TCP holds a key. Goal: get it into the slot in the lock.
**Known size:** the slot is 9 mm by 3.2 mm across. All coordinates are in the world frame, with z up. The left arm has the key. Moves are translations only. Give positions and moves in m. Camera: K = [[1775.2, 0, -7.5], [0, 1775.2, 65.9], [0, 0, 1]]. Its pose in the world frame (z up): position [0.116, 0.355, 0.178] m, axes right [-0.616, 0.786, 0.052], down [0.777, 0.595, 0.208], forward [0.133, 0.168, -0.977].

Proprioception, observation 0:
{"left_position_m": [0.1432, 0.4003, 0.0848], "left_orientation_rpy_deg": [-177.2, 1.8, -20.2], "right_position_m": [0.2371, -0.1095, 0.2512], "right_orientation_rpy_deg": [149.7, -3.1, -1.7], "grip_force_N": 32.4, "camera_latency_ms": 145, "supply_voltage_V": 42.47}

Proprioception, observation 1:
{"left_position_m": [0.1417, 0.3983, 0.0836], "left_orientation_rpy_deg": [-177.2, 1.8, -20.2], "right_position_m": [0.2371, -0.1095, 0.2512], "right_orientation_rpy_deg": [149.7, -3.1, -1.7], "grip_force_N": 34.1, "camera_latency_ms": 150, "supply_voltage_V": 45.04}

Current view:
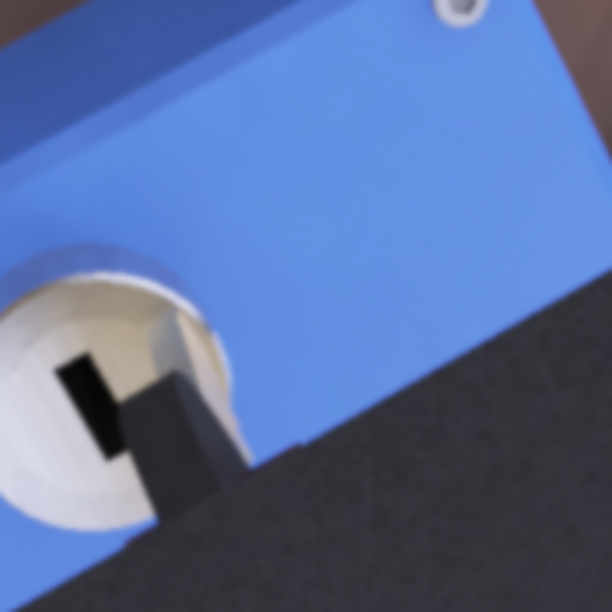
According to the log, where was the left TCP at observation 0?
[0.1432, 0.4003, 0.0848]
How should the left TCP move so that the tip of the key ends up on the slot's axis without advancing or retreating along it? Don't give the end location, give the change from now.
[0.0080, -0.0018, 0.0000]
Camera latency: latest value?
150 ms
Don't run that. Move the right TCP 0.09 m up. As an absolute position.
[0.2371, -0.1095, 0.3412]
